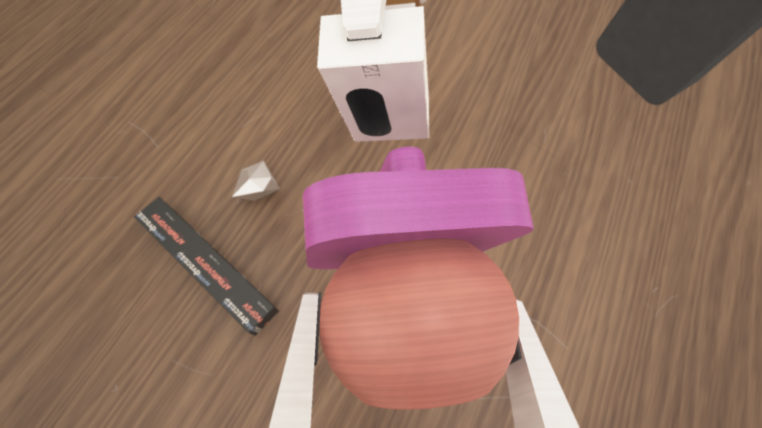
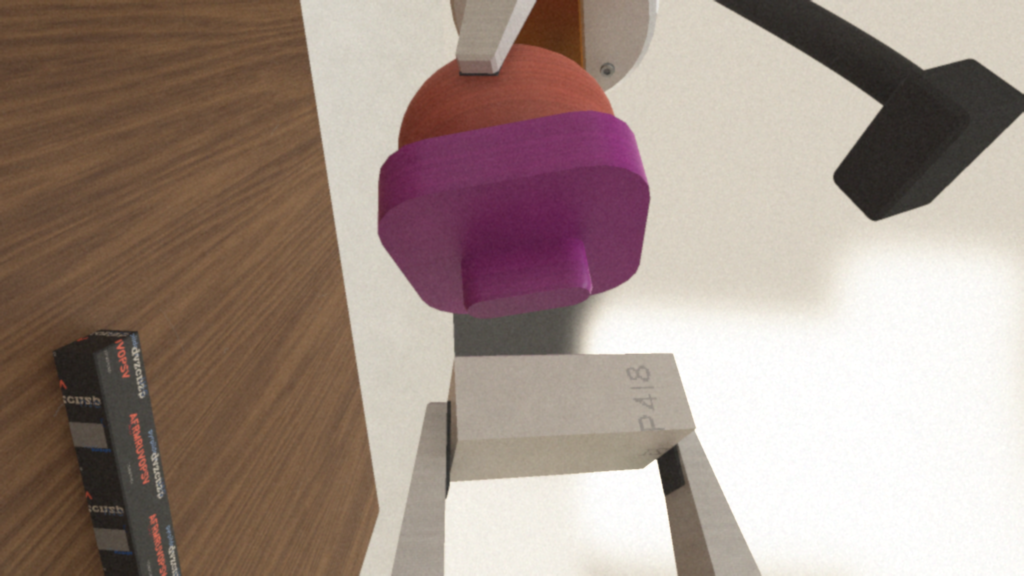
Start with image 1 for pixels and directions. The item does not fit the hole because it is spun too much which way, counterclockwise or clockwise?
clockwise

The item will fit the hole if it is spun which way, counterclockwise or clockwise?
counterclockwise

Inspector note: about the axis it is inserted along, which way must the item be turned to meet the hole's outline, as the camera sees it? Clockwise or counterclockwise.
counterclockwise

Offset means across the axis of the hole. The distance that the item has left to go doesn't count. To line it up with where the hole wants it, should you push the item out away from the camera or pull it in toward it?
Push out

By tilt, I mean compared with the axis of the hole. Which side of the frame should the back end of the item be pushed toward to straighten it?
Left

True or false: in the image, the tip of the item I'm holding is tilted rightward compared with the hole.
False

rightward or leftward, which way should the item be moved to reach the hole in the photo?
leftward

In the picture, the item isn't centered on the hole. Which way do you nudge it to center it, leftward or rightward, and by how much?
Leftward, 8.9 mm
